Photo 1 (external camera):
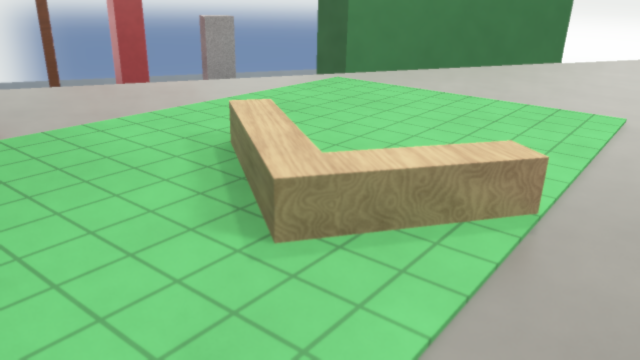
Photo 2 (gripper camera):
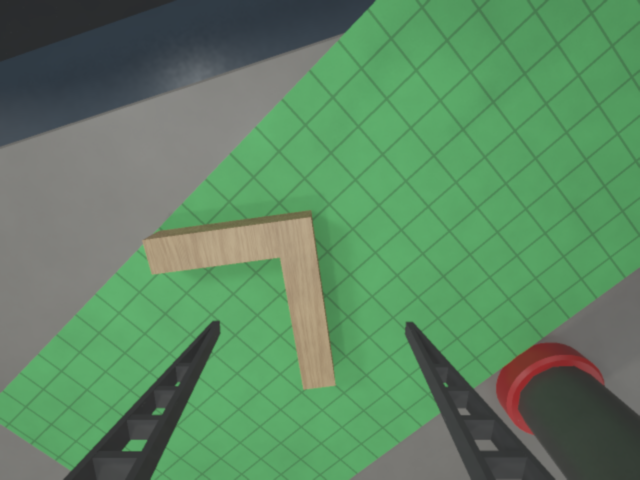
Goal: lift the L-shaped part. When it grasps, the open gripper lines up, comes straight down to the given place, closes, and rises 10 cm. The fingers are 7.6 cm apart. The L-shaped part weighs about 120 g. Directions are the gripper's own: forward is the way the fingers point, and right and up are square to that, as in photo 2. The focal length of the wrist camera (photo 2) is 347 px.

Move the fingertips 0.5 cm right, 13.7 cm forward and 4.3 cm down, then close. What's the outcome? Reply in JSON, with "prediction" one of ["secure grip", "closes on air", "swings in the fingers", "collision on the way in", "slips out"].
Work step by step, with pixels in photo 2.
Open fingertips: (274, 288) and (366, 288)
Their height above the table: 1.7 cm
Way in: clear.
The fingers overlap it by 1.1 cm from their tips.
Width at the pads: 2.8 cm
Once gripped, the pads press on it about 10° from head-on.
Weight: about 120 g
Center of mass: (272, 279), 2.9 cm horizontally from the middle of where it's gripped
The pads can hold that.
Answer: {"prediction": "secure grip"}
